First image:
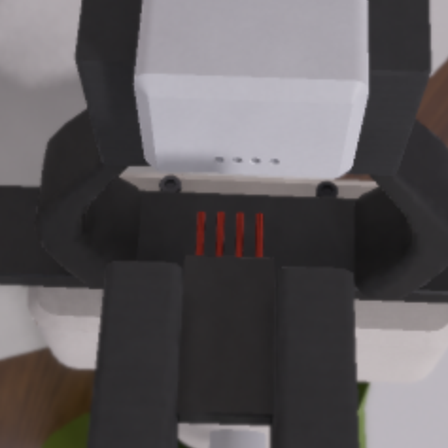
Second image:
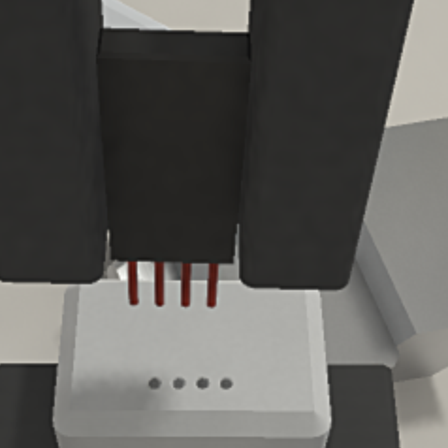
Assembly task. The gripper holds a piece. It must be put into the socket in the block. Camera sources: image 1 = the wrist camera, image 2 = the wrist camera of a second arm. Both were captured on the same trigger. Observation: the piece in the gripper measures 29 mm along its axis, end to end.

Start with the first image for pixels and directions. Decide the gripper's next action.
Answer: Tilt the piece's back end 3° farther from the camera, pivoting on its tip. Move the piece 2 mm right and 3 mm farther from the camera. Then slide it straight in.
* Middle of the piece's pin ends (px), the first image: [230, 214]
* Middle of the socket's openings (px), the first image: [246, 161]
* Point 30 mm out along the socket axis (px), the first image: [236, 363]
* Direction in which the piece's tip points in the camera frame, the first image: [0.03, -0.89, 0.46]
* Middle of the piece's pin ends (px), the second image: [172, 303]
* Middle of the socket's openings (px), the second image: [190, 383]
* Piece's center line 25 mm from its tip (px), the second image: [174, 85]
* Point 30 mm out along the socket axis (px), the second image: [189, 175]
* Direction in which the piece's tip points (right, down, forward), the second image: [-0.03, 0.56, 0.83]
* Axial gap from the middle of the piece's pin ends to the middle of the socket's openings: 10 mm
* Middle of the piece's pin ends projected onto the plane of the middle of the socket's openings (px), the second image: [174, 361]
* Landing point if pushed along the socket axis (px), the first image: [234, 149]

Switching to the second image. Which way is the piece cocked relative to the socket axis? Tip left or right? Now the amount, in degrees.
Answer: Left, 1°
